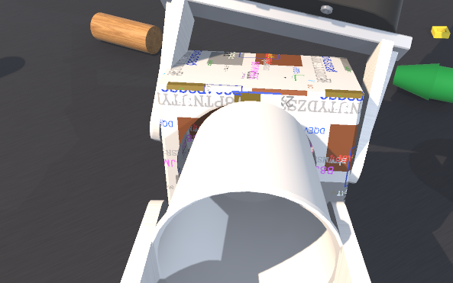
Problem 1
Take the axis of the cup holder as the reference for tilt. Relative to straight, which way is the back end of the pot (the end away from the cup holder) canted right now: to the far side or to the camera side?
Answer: Far side
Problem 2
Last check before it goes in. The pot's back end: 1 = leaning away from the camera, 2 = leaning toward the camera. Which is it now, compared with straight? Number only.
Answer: 1
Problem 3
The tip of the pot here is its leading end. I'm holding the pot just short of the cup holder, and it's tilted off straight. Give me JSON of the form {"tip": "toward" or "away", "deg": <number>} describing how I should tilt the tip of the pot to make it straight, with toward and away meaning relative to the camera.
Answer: {"tip": "away", "deg": 3}
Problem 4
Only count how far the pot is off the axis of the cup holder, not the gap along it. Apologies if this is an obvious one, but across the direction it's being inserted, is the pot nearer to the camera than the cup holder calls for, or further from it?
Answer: nearer
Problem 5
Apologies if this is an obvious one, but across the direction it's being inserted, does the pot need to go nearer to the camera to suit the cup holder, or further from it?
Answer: further
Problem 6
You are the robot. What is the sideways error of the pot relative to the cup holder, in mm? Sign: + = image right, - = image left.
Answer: +2 mm
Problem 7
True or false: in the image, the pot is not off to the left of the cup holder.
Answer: True
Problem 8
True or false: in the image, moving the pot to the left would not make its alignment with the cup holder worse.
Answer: True
